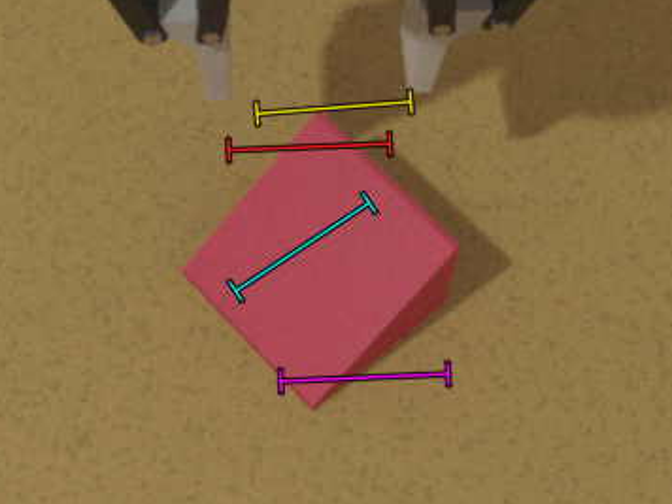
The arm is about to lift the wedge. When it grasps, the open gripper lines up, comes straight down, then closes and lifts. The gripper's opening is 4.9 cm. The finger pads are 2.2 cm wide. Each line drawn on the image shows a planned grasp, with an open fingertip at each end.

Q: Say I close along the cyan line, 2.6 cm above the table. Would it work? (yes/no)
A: no
